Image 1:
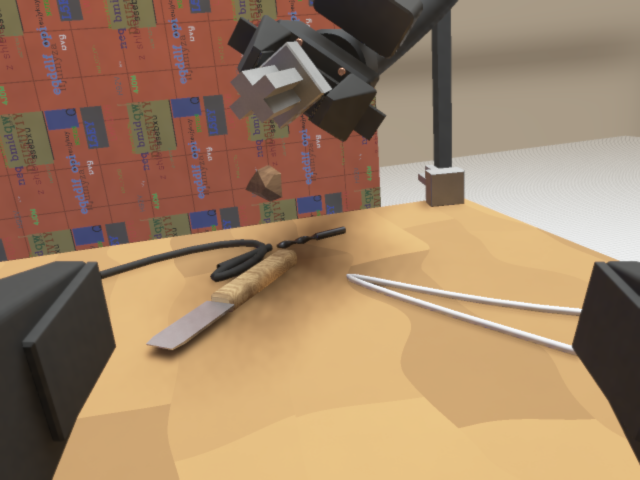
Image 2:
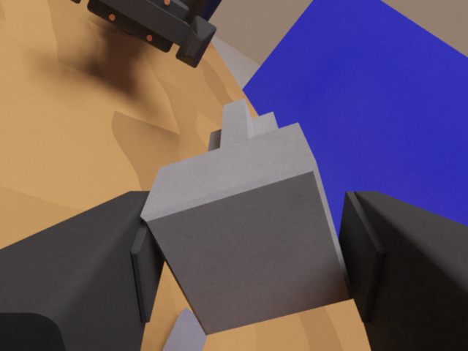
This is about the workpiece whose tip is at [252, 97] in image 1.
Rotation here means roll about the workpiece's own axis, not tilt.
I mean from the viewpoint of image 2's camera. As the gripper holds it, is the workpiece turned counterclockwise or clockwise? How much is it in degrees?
counterclockwise, 19°

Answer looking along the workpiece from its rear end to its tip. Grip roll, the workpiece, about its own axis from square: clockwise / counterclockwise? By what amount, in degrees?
counterclockwise, 19°
